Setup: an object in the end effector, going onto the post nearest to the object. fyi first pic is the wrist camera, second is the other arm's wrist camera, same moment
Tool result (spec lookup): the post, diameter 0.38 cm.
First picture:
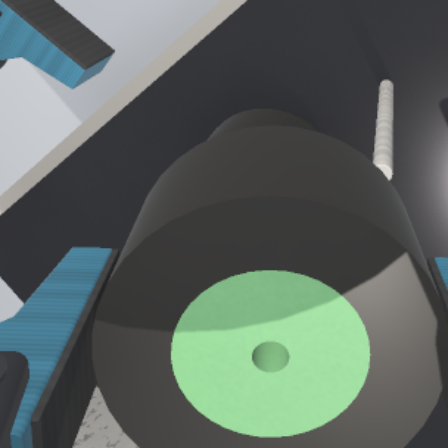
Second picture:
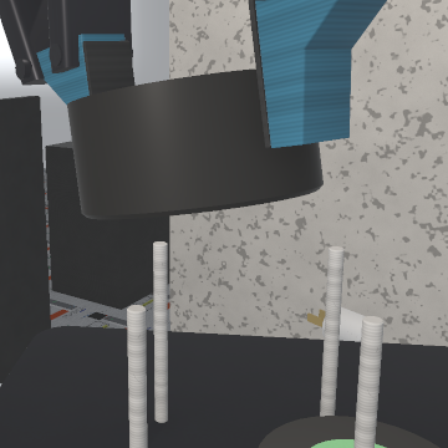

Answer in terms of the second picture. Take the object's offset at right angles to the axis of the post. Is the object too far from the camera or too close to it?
Too close to the camera, by 10.2 mm.
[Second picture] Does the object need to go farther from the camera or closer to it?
Farther from the camera, by 10.2 mm.
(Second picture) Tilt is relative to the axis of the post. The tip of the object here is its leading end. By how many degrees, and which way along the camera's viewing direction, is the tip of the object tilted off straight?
9° toward the camera
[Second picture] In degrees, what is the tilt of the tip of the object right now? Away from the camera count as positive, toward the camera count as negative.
-9°
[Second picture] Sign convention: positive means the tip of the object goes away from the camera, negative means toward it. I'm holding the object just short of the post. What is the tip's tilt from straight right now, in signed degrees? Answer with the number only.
-9
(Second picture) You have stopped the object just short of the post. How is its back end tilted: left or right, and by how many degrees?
Left, 7°
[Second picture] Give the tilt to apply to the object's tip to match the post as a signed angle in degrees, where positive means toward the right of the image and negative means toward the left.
-7°
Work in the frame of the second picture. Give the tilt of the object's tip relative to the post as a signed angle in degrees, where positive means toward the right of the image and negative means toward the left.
+7°
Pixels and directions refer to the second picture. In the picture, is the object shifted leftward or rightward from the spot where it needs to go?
It's shifted rightward.
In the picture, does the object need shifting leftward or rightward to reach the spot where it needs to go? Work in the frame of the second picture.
It needs shifting leftward.
